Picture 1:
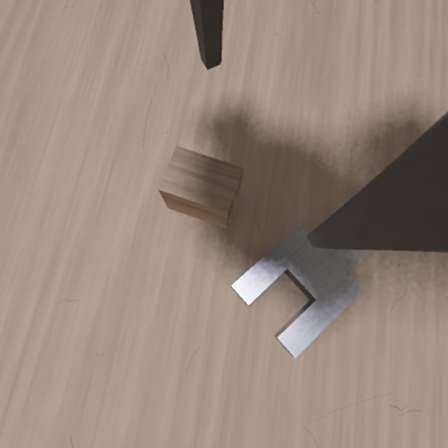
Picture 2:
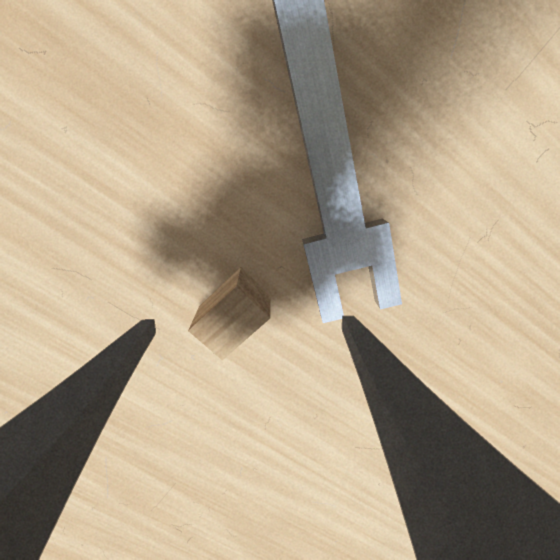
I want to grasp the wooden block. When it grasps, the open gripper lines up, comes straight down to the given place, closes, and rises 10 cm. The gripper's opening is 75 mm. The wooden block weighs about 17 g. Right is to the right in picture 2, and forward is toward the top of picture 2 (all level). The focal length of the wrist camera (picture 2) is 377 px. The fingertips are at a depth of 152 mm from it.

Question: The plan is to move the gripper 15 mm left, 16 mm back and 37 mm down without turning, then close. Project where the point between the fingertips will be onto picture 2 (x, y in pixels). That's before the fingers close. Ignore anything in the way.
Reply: [225, 320]

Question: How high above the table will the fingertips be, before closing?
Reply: 35 mm

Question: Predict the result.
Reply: The fingers miss it, and close on air.

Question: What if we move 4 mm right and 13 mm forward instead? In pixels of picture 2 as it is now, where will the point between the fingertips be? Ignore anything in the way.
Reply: [258, 294]

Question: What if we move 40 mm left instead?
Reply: [149, 324]

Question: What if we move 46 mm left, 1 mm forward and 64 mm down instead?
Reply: [172, 272]

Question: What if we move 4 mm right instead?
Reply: [259, 323]
